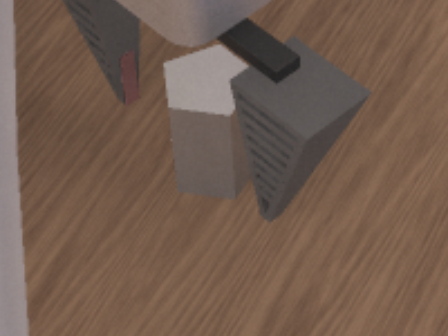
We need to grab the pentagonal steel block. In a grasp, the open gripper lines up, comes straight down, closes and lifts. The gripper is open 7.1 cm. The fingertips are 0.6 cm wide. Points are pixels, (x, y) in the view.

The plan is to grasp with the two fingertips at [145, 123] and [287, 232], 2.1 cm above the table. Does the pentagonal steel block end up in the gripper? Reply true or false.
false
